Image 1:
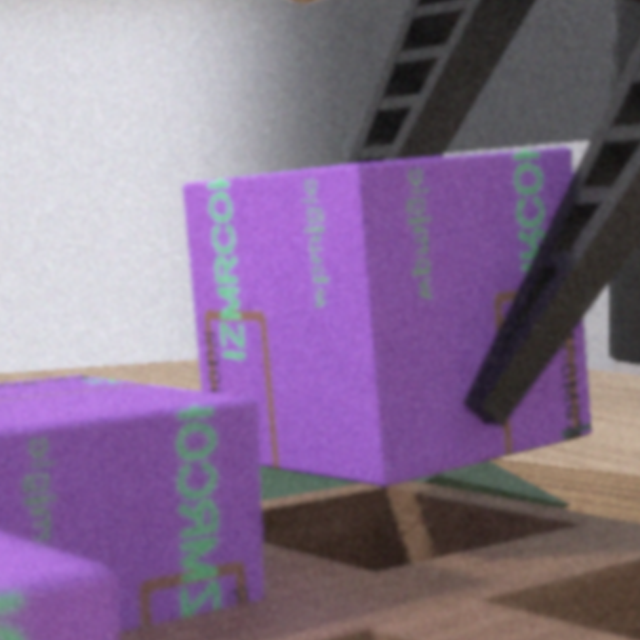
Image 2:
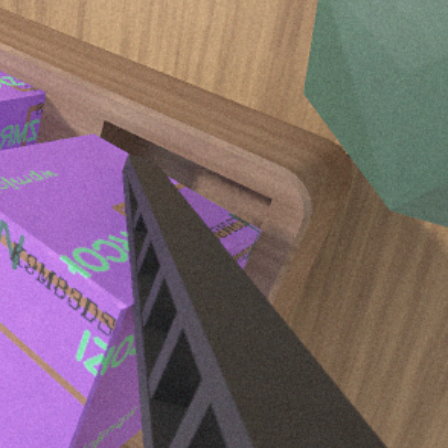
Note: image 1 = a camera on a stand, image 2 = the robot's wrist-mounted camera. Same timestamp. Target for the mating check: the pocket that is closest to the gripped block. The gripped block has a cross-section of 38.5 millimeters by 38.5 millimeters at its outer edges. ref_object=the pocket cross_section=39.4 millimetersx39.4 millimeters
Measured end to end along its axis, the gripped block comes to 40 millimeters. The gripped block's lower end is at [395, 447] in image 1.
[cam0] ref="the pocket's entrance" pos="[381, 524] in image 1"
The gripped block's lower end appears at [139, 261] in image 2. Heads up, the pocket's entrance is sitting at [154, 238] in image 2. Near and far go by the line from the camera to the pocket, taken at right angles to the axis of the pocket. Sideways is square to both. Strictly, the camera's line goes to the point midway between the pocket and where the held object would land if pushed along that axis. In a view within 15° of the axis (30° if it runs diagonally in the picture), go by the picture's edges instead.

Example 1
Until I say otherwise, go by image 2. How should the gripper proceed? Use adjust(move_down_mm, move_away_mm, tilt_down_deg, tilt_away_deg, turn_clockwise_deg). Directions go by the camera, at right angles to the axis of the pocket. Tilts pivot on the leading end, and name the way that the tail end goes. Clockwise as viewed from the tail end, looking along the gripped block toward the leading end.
adjust(-2.5, 1.5, 4, -1, -2)
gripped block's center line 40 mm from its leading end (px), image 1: [372, 165]
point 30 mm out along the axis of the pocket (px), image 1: [377, 312]
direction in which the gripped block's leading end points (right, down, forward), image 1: [0.09, 0.99, 0.08]
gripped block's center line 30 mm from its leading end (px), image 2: [36, 311]
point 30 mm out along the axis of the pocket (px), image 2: [69, 288]
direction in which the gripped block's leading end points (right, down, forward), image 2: [0.64, -0.20, 0.74]
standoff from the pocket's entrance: 10.6 mm
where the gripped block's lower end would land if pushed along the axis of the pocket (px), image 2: [165, 245]
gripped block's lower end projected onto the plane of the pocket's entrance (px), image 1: [396, 521]
